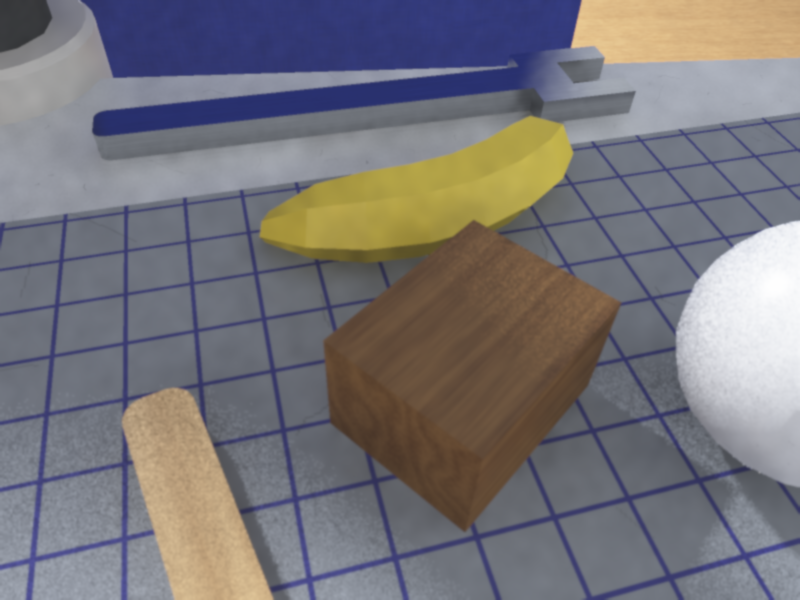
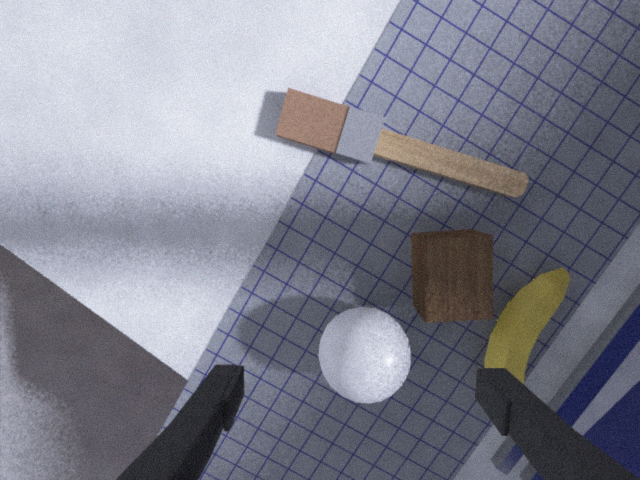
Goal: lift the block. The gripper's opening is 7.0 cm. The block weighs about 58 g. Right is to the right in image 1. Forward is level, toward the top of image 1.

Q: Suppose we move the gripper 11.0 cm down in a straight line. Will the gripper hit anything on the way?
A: No.
